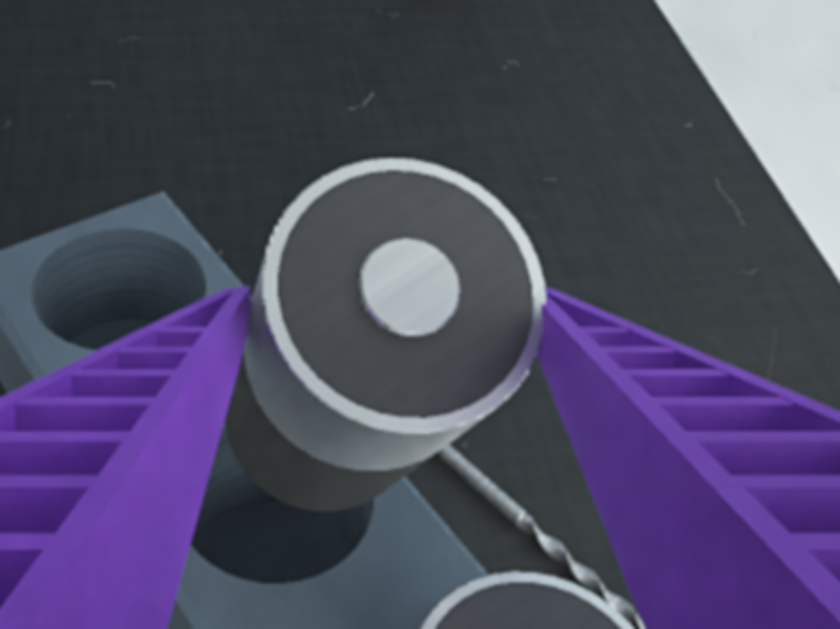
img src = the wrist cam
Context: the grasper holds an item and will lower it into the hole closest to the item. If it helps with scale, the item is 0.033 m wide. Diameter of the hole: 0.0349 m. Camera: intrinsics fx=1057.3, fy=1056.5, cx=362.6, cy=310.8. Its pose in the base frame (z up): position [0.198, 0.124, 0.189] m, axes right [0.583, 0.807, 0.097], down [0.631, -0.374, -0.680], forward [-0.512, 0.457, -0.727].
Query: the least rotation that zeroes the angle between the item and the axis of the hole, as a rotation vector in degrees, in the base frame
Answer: [-9, -23, 0]
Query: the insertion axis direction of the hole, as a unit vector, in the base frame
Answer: [0.00, 0.00, -1.00]
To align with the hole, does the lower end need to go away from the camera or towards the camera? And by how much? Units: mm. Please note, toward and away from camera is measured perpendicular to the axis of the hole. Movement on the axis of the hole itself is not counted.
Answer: 5.0 mm towards
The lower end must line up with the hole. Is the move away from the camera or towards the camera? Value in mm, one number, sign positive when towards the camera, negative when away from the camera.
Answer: +5.0
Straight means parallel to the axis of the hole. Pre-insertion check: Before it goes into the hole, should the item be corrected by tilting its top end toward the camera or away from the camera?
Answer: Its top end should be tilted 24° away from the camera.
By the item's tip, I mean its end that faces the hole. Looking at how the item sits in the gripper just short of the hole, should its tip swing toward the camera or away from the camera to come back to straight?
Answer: Its tip should swing 24° toward the camera.
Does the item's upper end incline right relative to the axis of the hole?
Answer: Yes
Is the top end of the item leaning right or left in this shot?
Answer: Right.
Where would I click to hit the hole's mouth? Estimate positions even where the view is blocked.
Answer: (275, 493)
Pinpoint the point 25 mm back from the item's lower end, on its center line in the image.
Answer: (350, 372)
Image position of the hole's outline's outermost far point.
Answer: (283, 414)
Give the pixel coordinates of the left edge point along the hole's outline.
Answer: (175, 485)
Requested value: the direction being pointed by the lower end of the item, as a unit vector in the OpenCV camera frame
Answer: [-0.19, 0.32, 0.93]
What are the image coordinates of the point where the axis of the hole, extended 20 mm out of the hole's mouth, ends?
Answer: (279, 425)
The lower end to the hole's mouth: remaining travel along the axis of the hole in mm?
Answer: 18.0 mm
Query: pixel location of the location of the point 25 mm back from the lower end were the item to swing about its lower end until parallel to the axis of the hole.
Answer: (335, 309)
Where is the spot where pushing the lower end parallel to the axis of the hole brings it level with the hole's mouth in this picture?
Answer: (316, 473)
